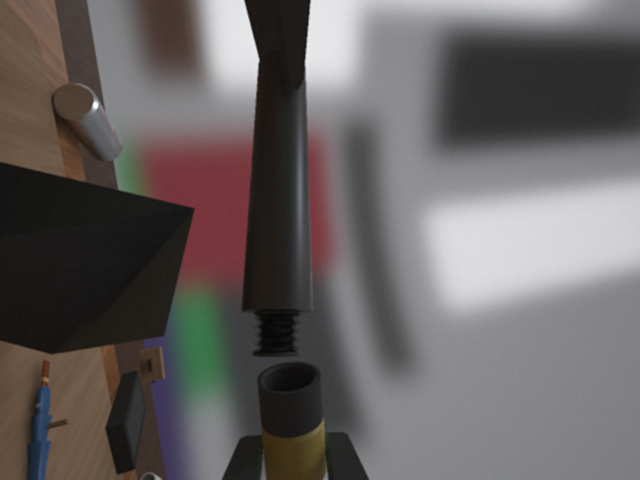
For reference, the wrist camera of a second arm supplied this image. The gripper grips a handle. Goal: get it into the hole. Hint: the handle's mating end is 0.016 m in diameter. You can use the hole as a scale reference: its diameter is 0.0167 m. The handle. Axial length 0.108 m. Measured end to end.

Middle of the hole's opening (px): (289, 376)
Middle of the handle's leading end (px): (276, 355)
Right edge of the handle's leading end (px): (299, 355)
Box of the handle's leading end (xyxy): [253, 354, 299, 356]
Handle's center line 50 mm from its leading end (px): (279, 207)
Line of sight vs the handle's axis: 87.2°
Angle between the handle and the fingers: 22.8°
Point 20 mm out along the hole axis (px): (284, 318)
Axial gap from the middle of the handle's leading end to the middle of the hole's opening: 9.8 mm
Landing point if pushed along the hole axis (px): (278, 384)
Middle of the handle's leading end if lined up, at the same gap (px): (287, 348)
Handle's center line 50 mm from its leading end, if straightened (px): (263, 197)
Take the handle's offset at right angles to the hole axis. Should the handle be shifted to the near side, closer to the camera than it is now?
No
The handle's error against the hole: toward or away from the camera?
Toward
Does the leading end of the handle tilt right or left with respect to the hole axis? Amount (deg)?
Left, 5.6°
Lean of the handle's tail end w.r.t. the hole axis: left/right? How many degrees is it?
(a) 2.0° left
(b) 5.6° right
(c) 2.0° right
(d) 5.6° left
b
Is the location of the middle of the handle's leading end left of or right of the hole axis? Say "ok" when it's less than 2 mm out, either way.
Left
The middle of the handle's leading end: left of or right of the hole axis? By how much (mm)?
Left, 3.5 mm
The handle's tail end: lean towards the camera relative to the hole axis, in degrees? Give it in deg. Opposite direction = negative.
-21.9
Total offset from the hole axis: 5.8 mm
